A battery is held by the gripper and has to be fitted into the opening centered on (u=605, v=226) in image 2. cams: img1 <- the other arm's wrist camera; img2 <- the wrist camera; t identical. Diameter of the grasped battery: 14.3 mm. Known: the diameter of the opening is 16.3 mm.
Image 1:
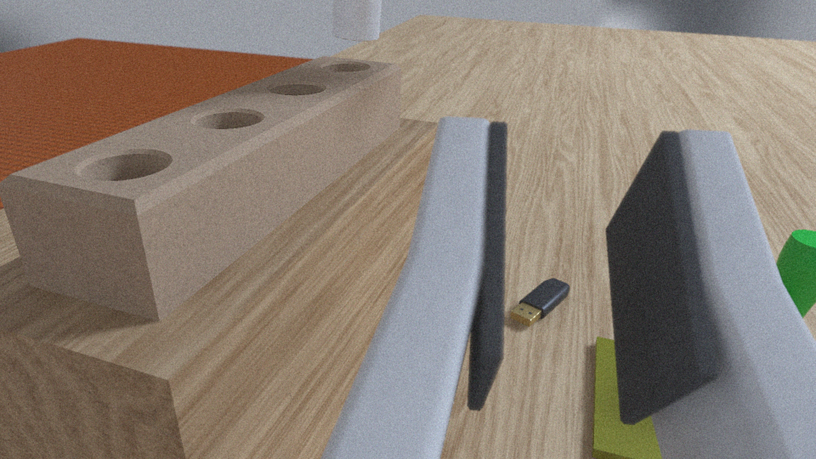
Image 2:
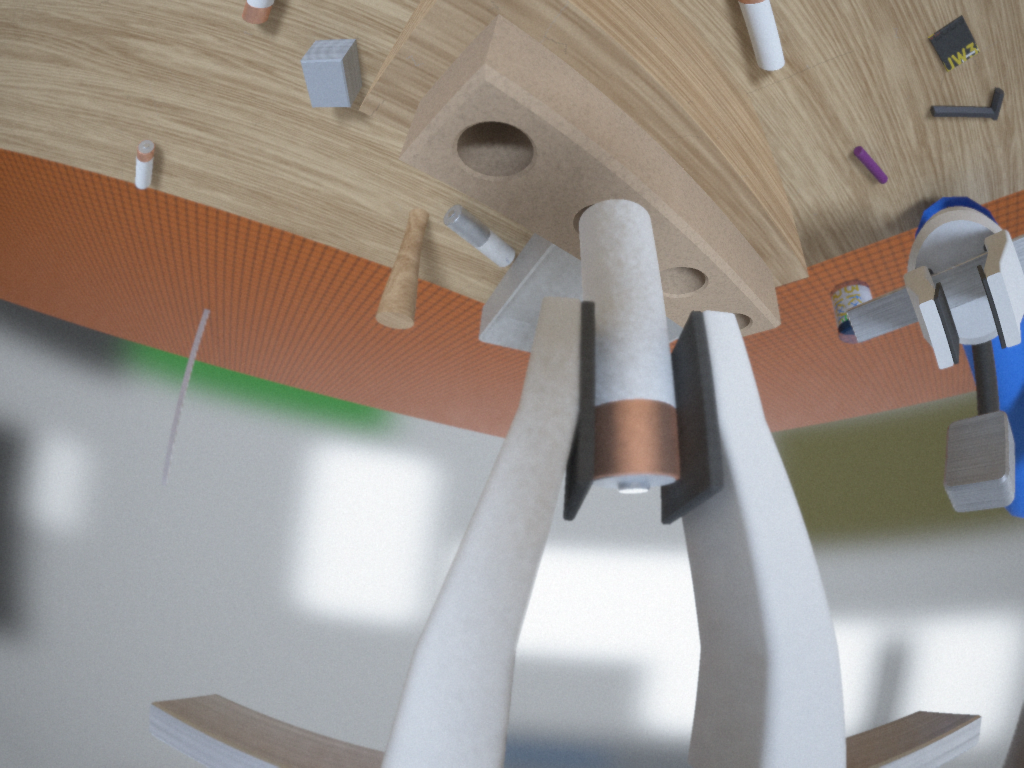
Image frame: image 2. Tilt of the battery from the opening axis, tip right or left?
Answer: left
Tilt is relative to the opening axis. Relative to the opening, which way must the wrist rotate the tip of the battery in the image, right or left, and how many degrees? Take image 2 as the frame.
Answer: Right, 4 degrees
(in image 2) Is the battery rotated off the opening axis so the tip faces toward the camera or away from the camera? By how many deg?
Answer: away, 3°
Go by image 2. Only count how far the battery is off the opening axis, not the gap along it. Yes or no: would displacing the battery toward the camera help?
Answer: No
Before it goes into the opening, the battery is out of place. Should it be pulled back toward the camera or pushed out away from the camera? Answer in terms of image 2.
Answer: Pushed out
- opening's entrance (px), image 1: (296, 87)
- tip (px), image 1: (355, 36)
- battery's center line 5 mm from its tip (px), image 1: (356, 19)
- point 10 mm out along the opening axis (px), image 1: (294, 54)
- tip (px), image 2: (614, 222)
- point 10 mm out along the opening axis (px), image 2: (605, 259)
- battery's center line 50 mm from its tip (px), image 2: (633, 482)
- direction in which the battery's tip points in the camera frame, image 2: [0.04, -0.93, 0.36]
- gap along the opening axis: 14.2 mm
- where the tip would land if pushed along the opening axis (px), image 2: (612, 173)
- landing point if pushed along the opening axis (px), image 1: (356, 83)
